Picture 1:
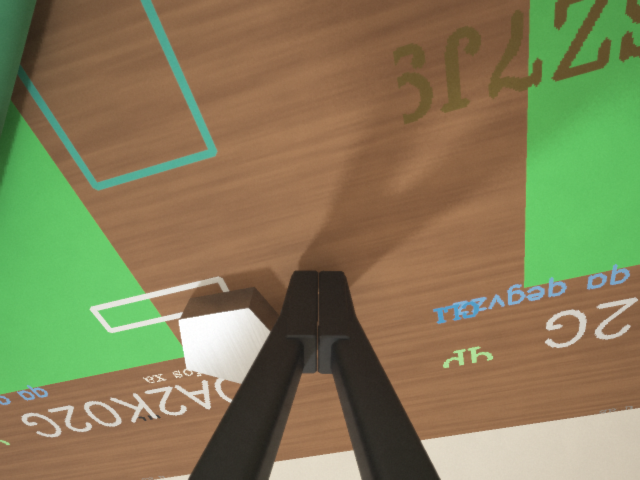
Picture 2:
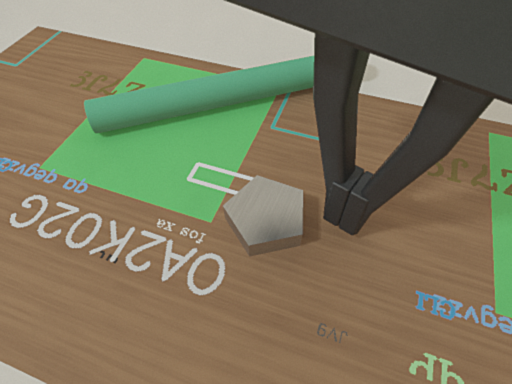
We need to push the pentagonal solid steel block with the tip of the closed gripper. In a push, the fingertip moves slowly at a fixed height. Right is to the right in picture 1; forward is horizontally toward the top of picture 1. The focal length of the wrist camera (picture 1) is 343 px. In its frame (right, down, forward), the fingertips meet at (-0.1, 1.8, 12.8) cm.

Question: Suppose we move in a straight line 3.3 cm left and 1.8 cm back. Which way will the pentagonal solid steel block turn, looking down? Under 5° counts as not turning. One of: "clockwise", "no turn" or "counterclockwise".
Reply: counterclockwise

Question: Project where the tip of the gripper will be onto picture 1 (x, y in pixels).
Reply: (236, 322)

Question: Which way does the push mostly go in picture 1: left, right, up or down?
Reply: left

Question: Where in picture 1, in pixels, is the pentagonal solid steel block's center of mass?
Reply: (234, 337)

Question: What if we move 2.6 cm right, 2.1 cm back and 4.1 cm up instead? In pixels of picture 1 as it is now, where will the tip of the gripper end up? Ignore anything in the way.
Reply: (404, 430)

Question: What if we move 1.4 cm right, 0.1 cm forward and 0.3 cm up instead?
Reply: (357, 289)
